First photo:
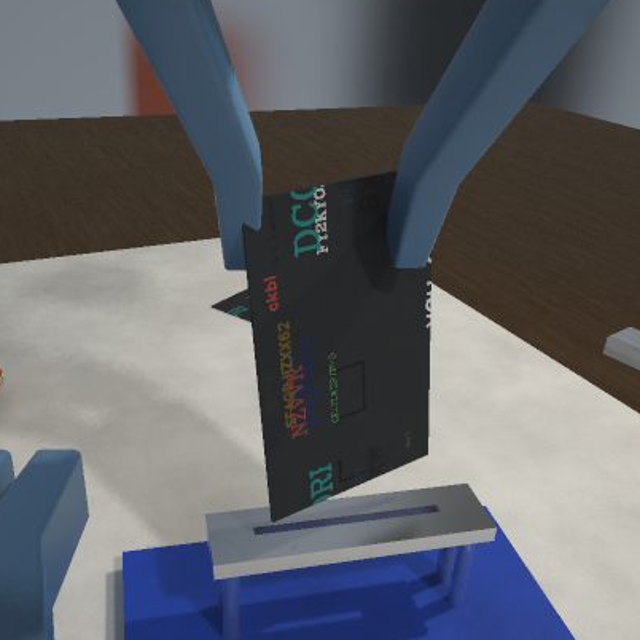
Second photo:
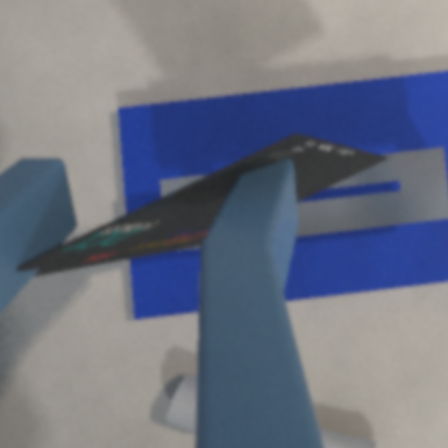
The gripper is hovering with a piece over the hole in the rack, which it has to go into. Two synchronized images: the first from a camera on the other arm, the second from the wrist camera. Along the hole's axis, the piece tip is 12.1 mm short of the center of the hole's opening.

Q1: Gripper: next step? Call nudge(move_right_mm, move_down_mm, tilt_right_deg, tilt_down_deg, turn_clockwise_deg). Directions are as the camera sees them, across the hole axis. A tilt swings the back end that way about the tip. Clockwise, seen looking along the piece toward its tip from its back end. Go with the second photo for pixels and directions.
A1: nudge(-0.5, 0.2, 6, 5, 19)

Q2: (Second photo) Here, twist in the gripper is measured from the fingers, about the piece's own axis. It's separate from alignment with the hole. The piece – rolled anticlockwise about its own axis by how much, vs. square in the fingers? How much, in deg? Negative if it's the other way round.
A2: 25.2
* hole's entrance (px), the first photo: [349, 519]
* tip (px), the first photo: [354, 486]
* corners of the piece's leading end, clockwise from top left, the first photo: [275, 519], [422, 455], [424, 456], [277, 521]
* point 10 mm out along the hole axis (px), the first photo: [352, 492]
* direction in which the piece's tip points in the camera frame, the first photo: [0.06, 0.90, 0.43]
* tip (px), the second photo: [298, 200]
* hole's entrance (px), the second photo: [304, 196]
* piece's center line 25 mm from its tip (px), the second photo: [268, 201]
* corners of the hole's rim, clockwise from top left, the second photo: [206, 202], [399, 180], [400, 191], [207, 213]
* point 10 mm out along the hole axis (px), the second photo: [297, 200]
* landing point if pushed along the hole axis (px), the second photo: [306, 196]
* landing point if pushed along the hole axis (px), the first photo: [350, 518]
